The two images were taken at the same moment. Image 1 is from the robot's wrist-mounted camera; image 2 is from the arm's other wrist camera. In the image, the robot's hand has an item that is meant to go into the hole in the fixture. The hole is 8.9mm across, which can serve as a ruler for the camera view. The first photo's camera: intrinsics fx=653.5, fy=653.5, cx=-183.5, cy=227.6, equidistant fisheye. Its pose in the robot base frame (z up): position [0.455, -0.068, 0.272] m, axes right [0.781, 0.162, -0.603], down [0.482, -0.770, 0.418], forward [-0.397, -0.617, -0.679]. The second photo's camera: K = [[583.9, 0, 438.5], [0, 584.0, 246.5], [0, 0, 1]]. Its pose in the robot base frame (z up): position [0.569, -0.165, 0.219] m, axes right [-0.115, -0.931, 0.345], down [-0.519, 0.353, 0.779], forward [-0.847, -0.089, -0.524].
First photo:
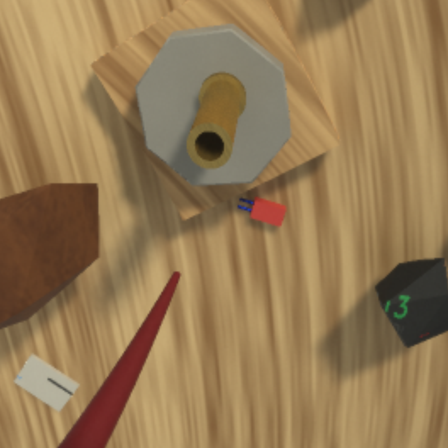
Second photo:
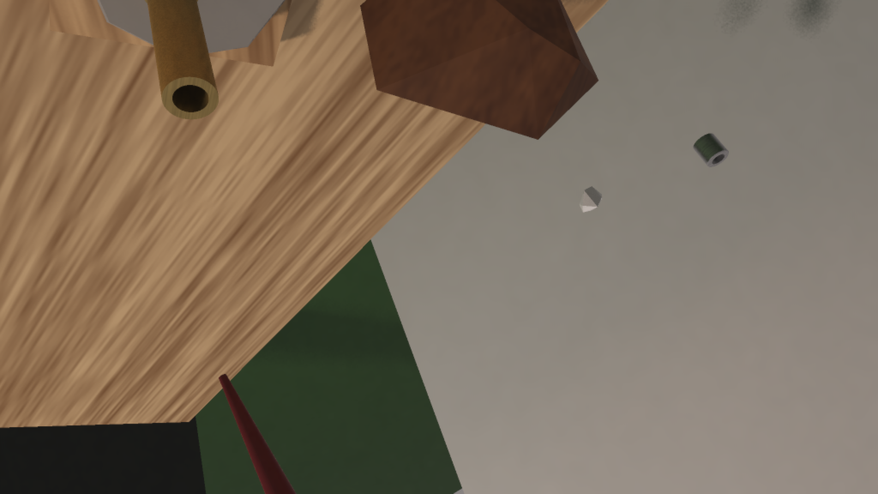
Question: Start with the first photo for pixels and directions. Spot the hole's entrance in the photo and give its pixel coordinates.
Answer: x=209, y=146

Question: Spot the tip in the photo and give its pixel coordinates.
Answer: x=176, y=274

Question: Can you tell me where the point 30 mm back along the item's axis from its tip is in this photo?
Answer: x=112, y=396

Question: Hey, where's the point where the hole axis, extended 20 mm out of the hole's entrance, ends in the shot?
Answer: x=202, y=170

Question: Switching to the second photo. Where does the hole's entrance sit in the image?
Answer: x=190, y=98

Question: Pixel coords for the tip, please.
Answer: x=222, y=376

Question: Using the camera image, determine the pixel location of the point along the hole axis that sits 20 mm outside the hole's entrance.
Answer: x=200, y=151

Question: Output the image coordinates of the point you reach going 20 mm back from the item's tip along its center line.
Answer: x=267, y=468

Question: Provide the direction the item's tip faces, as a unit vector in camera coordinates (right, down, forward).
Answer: [-0.56, -0.69, 0.45]

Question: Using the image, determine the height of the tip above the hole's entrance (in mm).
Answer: 80.2 mm

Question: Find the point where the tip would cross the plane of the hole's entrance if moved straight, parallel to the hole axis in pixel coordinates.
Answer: x=175, y=100

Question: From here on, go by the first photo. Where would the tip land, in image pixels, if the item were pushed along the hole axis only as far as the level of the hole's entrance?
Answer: x=217, y=137

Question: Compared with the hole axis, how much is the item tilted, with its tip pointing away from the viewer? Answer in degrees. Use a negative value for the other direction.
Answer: -13

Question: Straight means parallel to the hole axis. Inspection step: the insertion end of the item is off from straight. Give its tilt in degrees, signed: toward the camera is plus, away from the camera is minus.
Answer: 13°

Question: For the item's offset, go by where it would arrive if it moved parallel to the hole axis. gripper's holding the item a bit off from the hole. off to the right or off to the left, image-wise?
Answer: to the right

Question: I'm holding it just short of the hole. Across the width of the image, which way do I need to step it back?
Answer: To the left.

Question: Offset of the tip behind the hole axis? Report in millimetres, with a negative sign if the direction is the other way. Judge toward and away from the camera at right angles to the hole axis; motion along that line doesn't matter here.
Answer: -3.2

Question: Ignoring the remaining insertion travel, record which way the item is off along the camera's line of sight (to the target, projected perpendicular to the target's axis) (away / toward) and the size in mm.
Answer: Toward, 3.2 mm

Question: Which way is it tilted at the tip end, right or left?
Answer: right

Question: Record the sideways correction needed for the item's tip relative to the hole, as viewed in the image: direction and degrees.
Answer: Left, 5°
